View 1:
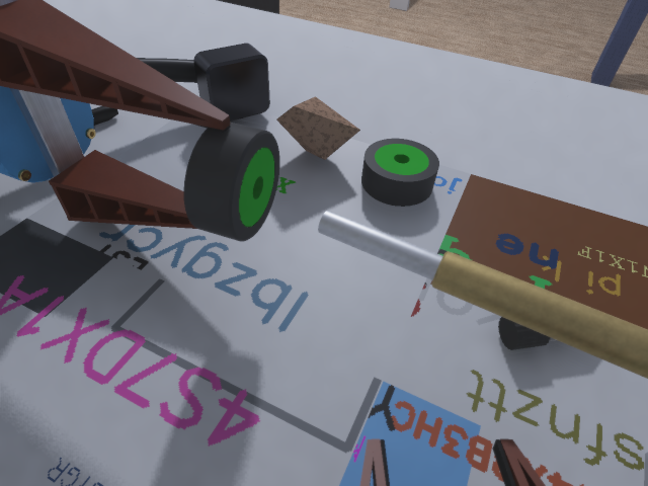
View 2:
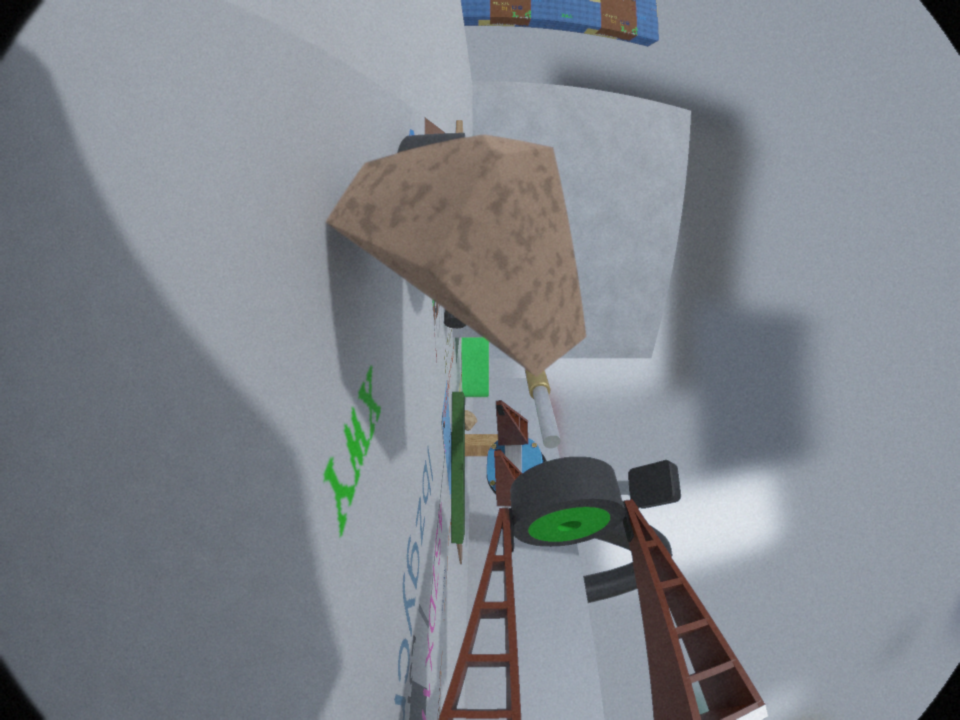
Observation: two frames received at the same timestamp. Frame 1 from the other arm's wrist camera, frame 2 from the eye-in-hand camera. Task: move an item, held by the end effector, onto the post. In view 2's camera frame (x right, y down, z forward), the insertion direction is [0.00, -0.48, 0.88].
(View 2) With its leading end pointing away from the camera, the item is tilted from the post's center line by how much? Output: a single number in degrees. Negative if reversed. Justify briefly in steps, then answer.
Leading end at [563, 485]
10 mm back along its center line: [566, 508]
If it were straight, that would be at [567, 506]
The difference has a component of 2.5 px away from the camera
At about 1.54 px/mm, that's 2.5 / 1.54 = 1.6 mm
Its back end leans asin(1.6 / 10) = 9° that way, so its leading end points towards the camera
=> -9

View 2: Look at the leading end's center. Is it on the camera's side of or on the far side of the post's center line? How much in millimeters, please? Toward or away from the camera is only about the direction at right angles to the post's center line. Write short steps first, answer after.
View 2: leading end at [563, 485], post at [551, 442]
View 1: leading end at [258, 187], post at [324, 221]
Let g be the gap along the axis, d the offset away from view 2's camera, and s the offset to the right in view 2
s ≈ 0.6 mm
In view 2 it looks 17.6 mm out along the axis: 0.69 g + 0.72 d = 17.6
In view 1 it looks 26.6 mm out along the axis: 0.94 g + 0.29 d + 0.16 s = 26.6
Solving: g = 29.3 mm, d = -3.7 mm
=> Camera's side, 3.7 mm

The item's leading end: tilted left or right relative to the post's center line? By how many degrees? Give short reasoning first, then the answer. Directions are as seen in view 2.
Leading end at [563, 485]
10 mm back along its center line: [566, 508]
If it were straight, that would be at [567, 506]
The difference has a component of 1.2 px left
At about 2.76 px/mm, that's 1.2 / 2.76 = 0.4 mm
Its back end leans asin(0.4 / 10) = 2° that way, so its leading end points right
=> Right, 2°

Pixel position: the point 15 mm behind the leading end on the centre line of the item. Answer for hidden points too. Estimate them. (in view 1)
[221, 178]

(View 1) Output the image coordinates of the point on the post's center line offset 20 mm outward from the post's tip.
[273, 201]

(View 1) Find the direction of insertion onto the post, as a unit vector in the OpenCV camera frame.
[0.87, 0.37, -0.32]

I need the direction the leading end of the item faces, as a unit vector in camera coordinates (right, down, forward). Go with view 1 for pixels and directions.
[0.94, 0.27, -0.20]

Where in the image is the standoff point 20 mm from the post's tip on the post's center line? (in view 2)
[559, 474]

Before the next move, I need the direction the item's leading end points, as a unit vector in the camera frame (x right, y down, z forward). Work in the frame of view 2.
[-0.01, -0.62, 0.78]

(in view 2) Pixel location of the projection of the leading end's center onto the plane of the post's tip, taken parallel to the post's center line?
[551, 435]

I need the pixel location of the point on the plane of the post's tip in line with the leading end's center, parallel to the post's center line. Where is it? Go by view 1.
[329, 216]

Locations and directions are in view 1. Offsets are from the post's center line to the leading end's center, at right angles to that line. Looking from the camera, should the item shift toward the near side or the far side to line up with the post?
Near side

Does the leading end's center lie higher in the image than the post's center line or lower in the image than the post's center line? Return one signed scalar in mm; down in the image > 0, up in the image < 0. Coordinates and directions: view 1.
-2.3

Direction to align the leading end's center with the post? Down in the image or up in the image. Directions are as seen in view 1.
Down
